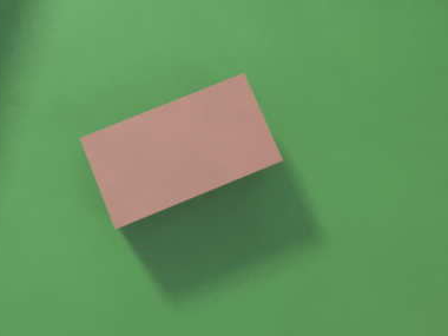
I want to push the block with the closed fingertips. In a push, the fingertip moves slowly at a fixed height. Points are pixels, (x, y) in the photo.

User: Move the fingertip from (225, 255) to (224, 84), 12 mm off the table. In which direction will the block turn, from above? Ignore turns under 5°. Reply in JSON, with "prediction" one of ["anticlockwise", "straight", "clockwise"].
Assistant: {"prediction": "anticlockwise"}
